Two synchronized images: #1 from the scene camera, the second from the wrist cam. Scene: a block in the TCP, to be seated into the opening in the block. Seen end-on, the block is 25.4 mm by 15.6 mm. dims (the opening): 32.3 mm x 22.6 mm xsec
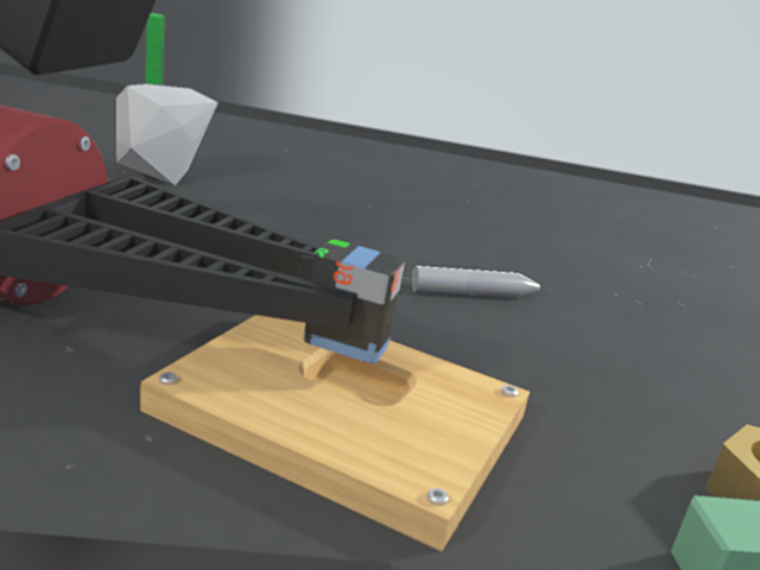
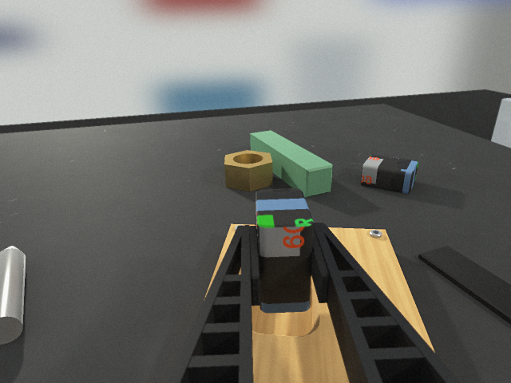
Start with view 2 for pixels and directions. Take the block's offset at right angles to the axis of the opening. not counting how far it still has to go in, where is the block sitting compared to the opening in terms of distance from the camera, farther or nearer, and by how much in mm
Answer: nearer, 5.7 mm
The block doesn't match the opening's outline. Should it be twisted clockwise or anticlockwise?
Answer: clockwise
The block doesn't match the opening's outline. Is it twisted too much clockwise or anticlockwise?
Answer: anticlockwise
